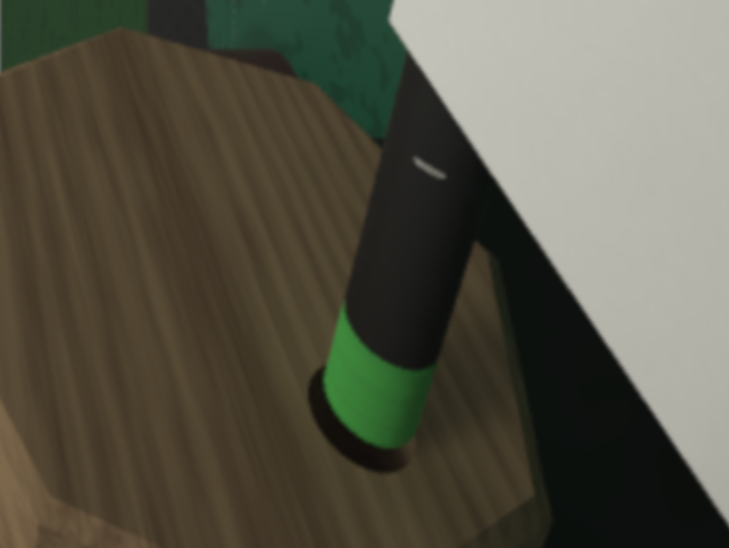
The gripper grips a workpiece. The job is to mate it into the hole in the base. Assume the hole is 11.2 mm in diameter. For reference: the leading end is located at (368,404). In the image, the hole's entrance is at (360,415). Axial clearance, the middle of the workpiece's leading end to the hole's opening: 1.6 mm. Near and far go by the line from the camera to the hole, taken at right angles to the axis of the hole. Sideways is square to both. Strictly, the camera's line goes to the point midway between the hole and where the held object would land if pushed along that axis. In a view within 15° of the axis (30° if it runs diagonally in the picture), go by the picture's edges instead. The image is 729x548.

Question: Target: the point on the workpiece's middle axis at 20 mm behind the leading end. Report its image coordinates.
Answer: (401,286)
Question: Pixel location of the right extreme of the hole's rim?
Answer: (414,451)
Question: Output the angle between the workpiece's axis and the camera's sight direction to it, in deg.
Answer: 36
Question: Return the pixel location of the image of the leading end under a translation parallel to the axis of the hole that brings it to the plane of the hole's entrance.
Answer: (366,413)
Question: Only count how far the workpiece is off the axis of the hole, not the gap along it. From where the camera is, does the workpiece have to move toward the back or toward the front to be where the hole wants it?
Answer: front
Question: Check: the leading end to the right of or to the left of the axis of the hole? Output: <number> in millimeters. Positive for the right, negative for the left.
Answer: 0.4
